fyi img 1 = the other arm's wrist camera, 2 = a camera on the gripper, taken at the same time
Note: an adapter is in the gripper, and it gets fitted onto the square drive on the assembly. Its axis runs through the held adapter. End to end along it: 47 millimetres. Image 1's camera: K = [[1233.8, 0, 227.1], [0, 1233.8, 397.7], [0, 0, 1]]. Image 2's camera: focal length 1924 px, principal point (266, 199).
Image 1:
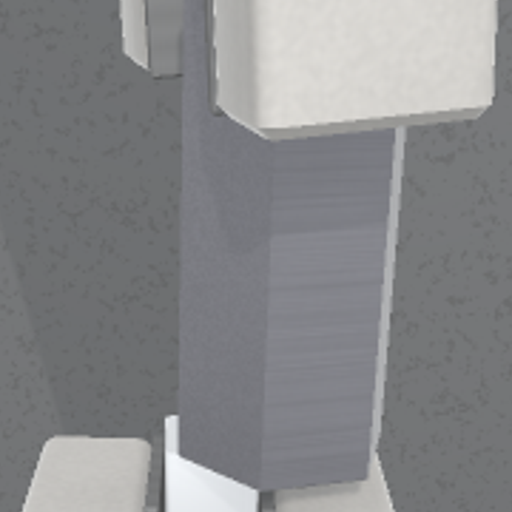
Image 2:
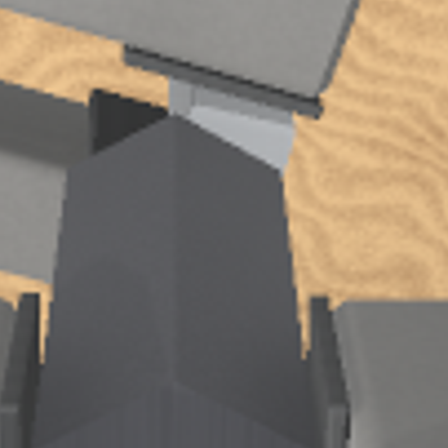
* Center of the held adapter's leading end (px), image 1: (281, 446)
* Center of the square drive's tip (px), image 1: (211, 434)
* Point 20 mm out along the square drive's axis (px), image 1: (216, 247)
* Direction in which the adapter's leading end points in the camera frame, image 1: [-0.03, 0.92, 0.38]
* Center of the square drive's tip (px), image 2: (231, 164)
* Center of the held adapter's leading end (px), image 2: (174, 224)
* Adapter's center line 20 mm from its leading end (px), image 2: (173, 330)
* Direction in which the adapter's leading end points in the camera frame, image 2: [-0.04, -0.41, 0.91]
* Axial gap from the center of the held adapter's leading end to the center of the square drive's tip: 0 mm
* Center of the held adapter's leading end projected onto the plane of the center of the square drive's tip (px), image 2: (174, 223)
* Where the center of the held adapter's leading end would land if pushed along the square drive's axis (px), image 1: (281, 448)
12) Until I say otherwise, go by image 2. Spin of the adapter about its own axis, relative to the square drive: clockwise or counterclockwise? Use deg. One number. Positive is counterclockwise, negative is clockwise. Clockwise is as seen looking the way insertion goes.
13.2
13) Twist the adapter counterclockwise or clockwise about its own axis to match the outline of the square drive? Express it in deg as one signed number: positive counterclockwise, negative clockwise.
-13.2
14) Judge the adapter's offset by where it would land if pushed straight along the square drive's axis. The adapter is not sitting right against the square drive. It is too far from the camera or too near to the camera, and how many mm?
Too far from the camera, by 6 mm.
